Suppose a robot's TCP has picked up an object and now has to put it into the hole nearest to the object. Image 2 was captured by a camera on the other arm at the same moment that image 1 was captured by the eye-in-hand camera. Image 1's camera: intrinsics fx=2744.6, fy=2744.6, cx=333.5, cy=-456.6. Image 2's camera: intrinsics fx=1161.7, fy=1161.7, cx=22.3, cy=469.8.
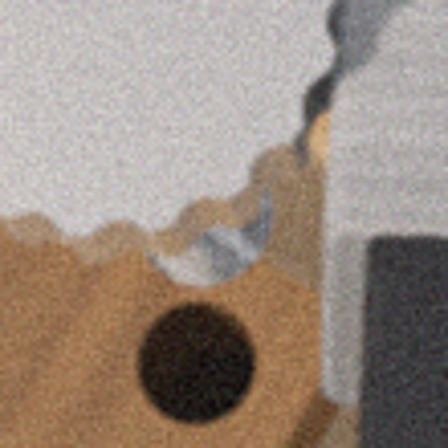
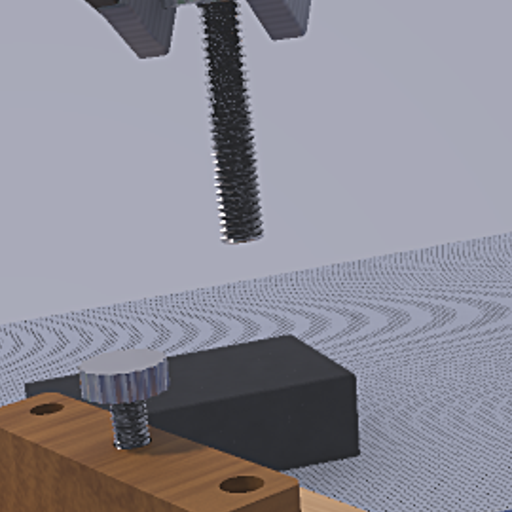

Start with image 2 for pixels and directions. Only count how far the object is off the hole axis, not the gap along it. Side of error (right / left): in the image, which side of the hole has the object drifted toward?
Right
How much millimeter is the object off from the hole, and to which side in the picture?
5 mm to the right
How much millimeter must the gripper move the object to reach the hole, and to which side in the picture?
5 mm to the left
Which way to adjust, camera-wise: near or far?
Near.
